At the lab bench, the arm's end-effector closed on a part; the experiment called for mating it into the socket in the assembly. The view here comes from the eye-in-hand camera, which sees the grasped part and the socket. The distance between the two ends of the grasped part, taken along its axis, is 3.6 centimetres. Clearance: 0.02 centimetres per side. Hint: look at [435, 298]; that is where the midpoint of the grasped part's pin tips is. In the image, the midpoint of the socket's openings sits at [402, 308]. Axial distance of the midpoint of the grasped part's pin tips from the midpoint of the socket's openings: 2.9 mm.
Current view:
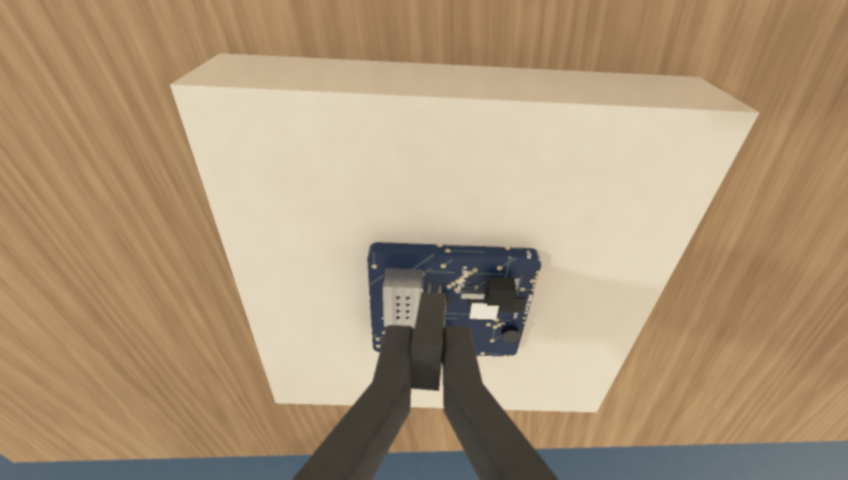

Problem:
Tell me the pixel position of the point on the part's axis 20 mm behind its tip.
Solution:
[430, 332]
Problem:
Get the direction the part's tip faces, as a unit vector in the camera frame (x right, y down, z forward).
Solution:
[0.08, -0.39, 0.92]
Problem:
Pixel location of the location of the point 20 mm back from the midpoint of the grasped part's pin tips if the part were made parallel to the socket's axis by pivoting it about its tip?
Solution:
[435, 344]
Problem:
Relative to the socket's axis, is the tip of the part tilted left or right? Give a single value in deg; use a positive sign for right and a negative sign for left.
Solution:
5
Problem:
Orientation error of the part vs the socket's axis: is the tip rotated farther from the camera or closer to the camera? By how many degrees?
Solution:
14 deg farther
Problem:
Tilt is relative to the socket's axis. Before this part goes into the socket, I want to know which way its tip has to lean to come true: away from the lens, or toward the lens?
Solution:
Toward the lens
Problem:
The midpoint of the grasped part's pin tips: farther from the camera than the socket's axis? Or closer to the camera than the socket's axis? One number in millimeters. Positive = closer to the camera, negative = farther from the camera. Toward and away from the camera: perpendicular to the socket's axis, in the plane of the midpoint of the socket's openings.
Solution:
8.9
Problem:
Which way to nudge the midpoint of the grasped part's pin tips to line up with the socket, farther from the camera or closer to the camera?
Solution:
Farther
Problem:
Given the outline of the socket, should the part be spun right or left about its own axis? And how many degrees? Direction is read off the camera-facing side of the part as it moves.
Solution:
2 deg right
